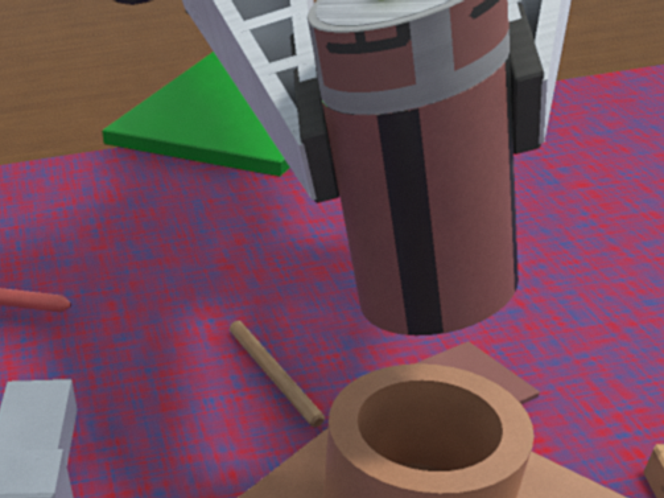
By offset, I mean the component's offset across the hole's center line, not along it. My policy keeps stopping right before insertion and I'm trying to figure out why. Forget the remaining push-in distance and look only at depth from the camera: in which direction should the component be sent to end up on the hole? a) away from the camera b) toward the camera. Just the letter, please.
b
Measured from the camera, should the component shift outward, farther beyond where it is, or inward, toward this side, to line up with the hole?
Inward
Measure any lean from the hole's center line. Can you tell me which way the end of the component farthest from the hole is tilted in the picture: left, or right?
Left
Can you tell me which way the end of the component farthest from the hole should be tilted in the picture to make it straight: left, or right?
Right
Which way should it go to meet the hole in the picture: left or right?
Right
